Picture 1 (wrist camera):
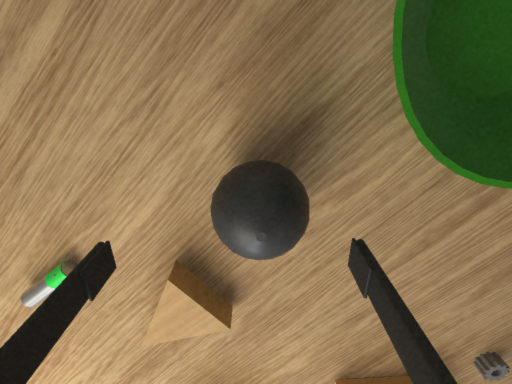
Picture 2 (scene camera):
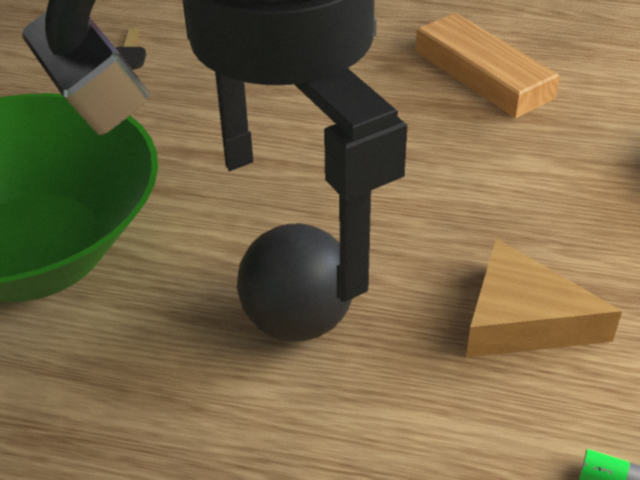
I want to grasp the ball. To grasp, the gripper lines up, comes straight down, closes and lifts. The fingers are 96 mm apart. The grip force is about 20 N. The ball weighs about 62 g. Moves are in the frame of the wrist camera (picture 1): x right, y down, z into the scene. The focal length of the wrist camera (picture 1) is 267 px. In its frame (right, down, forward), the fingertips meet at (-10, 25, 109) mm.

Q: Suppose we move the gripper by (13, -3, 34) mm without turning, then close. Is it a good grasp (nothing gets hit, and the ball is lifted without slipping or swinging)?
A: No
